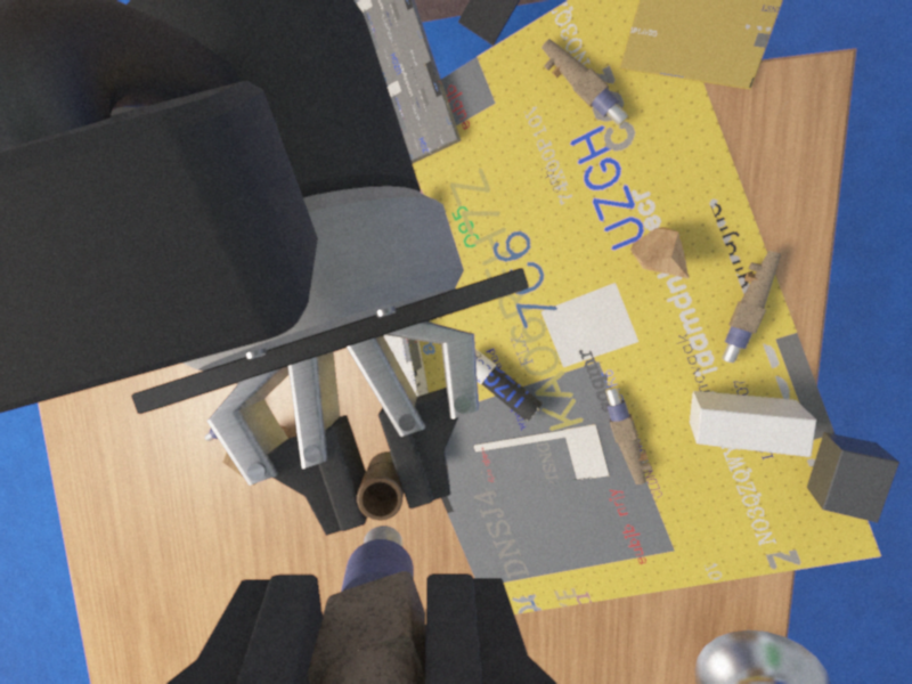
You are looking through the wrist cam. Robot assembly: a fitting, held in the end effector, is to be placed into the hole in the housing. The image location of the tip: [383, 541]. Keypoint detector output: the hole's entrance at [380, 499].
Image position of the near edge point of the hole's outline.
[383, 482]
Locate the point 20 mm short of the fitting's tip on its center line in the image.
[376, 599]
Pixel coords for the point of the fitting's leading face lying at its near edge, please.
[386, 525]
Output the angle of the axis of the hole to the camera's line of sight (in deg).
22
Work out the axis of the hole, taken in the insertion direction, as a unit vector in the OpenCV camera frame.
[-0.04, -0.08, 1.00]
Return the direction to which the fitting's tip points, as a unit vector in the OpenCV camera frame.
[-0.07, -0.13, 0.99]
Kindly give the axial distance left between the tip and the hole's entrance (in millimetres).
25.2
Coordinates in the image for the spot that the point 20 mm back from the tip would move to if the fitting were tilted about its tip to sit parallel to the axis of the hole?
[373, 594]
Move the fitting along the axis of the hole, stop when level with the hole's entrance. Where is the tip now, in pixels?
[391, 496]
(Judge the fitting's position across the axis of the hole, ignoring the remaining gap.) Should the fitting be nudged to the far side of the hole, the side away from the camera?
Yes
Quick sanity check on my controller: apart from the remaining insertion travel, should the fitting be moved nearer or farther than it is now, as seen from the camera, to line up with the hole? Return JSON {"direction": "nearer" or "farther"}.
{"direction": "farther"}
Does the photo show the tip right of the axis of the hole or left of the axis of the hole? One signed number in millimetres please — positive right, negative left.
+2.8
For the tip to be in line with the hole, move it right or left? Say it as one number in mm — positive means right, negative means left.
-2.8
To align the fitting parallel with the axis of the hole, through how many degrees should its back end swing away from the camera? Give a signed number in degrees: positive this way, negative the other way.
-2
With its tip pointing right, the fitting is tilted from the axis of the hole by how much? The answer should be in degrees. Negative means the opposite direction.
-2
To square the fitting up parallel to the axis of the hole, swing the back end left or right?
Left
